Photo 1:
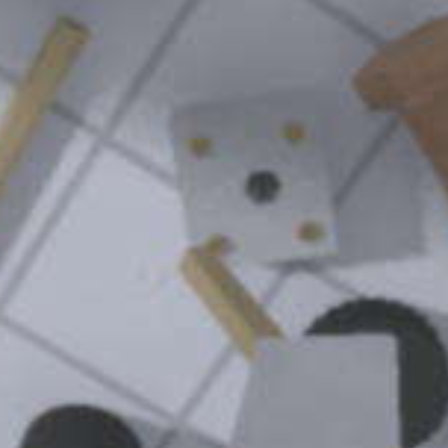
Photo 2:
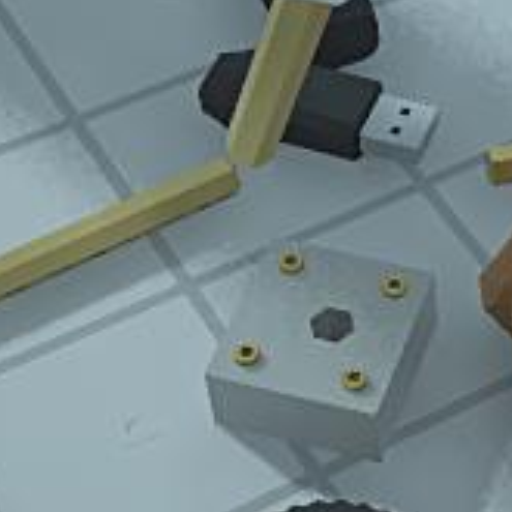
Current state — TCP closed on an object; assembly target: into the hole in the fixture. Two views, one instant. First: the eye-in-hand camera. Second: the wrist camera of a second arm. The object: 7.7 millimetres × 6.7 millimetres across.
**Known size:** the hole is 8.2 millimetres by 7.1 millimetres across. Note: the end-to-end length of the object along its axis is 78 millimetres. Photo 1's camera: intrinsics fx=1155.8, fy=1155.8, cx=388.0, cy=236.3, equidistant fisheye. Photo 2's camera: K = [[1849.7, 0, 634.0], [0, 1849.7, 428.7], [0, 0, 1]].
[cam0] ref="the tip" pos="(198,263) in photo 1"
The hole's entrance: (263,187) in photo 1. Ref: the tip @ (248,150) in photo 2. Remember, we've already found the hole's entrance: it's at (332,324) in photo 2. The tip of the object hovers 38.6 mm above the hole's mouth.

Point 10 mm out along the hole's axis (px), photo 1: (262,203)
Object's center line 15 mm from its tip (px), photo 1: (227,299)
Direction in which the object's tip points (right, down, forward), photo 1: [-0.44, -0.36, 0.82]
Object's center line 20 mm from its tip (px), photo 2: (274,79)
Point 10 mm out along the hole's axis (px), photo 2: (327,286)
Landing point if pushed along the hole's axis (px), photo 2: (274,309)
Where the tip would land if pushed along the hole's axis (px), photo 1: (210,193)
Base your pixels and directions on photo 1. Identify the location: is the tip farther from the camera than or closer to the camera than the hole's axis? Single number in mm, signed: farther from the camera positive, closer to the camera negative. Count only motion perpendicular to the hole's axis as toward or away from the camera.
+2
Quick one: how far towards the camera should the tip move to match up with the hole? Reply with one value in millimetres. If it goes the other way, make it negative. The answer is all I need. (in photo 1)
+2
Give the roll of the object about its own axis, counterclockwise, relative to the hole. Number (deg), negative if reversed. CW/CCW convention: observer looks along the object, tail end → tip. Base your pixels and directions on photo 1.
-5
